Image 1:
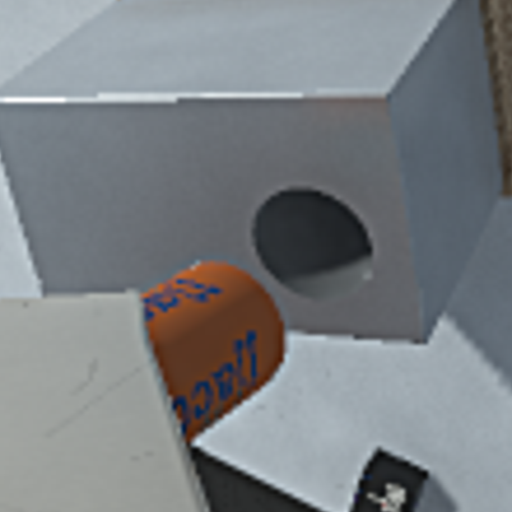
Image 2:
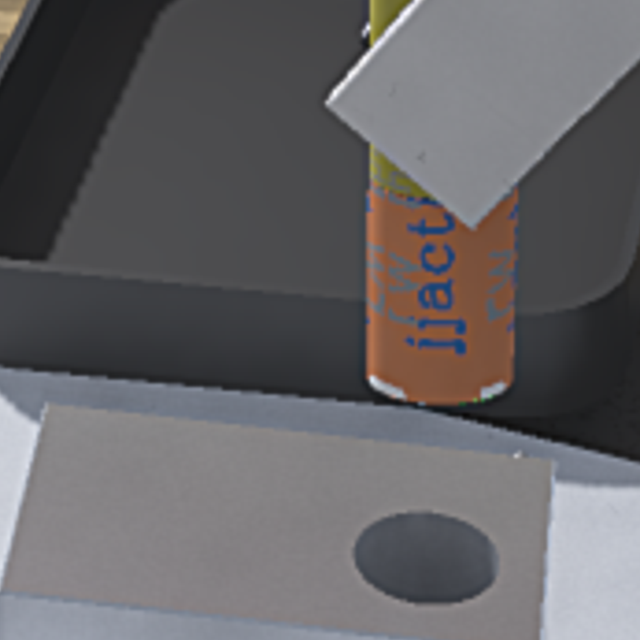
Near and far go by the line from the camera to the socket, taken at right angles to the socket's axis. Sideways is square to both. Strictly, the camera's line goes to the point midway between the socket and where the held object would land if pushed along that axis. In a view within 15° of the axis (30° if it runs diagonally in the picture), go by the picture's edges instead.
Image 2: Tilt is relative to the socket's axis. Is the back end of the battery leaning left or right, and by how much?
Left, 5°
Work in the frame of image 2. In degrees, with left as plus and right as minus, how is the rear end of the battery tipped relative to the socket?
+5°
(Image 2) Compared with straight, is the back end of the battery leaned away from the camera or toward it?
Away from the camera
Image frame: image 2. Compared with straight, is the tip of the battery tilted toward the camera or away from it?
The tip is tilted 13° toward the camera.
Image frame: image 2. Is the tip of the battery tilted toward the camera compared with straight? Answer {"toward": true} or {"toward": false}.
{"toward": true}
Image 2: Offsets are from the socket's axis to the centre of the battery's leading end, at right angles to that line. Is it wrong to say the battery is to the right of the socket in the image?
Yes
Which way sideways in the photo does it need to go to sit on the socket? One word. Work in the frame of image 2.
right
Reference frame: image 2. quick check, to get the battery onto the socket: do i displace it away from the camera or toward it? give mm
toward the camera, 3.2 mm
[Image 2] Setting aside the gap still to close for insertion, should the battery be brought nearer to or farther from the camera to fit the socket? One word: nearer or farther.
nearer
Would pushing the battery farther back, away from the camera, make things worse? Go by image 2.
Yes
